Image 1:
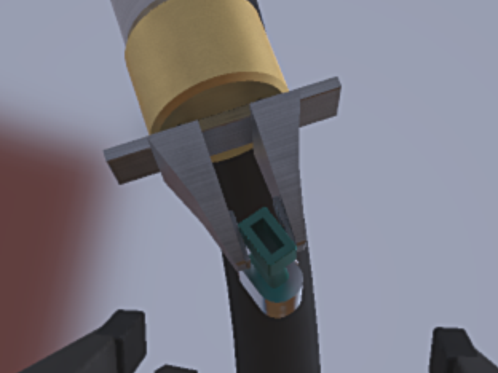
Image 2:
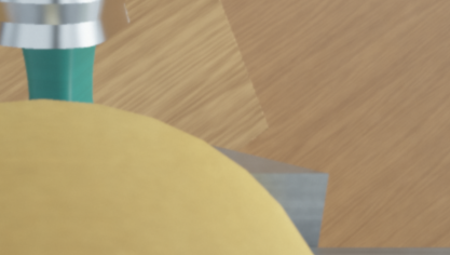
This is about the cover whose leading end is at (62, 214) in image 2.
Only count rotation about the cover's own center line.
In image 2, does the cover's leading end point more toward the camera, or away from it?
away
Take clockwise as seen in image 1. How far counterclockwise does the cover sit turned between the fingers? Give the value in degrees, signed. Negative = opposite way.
16.8
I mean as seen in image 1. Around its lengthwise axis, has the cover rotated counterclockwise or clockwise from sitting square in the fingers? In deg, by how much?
counterclockwise, 16.8 degrees
